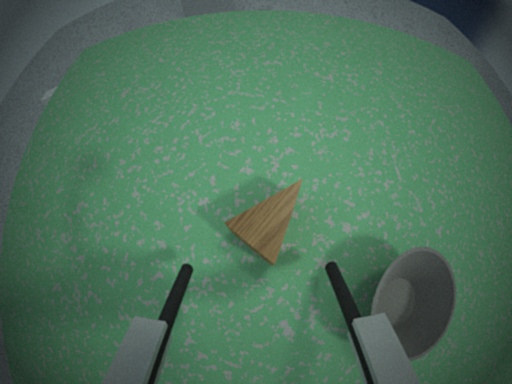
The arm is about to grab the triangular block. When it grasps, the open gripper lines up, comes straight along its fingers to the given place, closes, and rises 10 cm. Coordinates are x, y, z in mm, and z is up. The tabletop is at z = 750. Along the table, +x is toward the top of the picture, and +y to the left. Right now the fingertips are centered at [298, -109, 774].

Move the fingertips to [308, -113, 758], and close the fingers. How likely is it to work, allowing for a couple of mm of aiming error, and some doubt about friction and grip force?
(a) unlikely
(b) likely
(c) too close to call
c

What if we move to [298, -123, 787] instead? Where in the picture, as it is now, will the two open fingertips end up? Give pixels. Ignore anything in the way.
[208, 268] and [349, 264]

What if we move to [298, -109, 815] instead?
[172, 266] and [346, 263]

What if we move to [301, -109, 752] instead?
[201, 265] and [316, 264]

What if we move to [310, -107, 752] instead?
[199, 254] and [313, 253]

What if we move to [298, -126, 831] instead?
[193, 267] and [387, 258]
